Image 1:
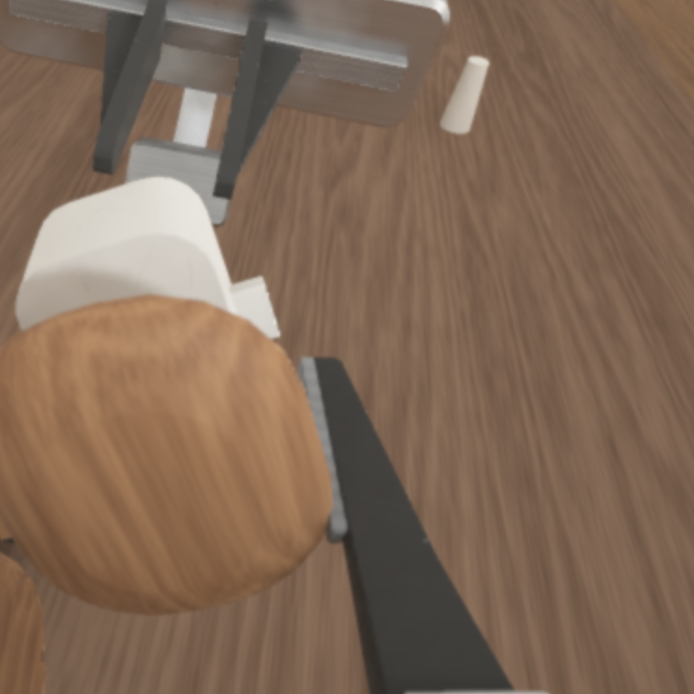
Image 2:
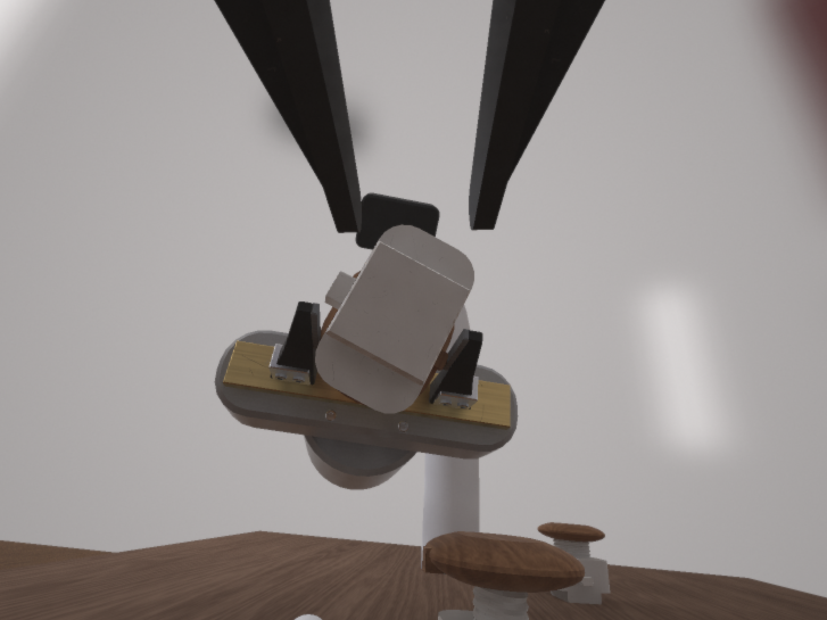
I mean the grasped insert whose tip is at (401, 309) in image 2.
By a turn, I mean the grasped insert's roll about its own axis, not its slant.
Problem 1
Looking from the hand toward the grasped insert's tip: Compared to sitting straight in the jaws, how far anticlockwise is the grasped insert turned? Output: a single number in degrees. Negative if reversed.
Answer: +19
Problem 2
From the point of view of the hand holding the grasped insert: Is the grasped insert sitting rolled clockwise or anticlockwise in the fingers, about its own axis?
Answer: Anticlockwise
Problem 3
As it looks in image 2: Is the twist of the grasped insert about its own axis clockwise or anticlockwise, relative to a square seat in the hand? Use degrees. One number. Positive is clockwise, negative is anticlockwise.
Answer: +19
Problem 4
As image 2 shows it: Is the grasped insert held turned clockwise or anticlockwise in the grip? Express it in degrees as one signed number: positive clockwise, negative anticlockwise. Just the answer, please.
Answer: +19
